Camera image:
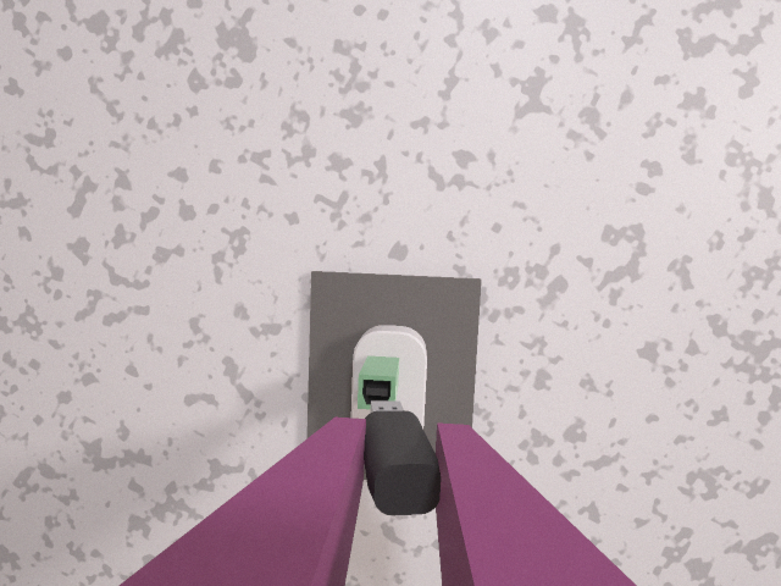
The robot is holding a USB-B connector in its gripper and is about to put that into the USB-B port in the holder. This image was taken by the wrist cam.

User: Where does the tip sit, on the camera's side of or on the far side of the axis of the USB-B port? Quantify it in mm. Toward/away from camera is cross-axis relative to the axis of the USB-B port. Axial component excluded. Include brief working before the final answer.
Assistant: Tip at (384, 413), USB-B port at (376, 392)
Gap along the axis ≈ 9.8 mm
Pushed straight in, it lands at (387, 401)
Its miss has a component of 5.8 px away from the camera
Scale that way ≈ 3.29 px/mm
Offset = 5.8 / 3.29 = 1.8 mm
Final answer: 1.8 mm to the far side
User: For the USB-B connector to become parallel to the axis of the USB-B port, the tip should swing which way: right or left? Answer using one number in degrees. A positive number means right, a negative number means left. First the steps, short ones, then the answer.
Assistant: Tip at (384, 413)
30 mm back along its center line: (401, 468)
If it were straight, that would be at (373, 466)
The difference has a component of 27.7 px right
At about 4.89 px/mm, that's 27.7 / 4.89 = 5.7 mm
Its tail end leans asin(5.7 / 30) = 11° that way, so its tip points left
Final answer: +11
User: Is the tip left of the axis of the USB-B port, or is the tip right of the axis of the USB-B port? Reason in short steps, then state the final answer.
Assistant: Tip at (384, 413), USB-B port at (376, 392)
Gap along the axis ≈ 9.8 mm
Pushed straight in, it lands at (387, 401)
Its miss has a component of 12.6 px right
Scale that way ≈ 3.39 px/mm
Offset = 12.6 / 3.39 = 3.7 mm
Final answer: Right
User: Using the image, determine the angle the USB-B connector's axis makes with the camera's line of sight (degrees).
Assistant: 23
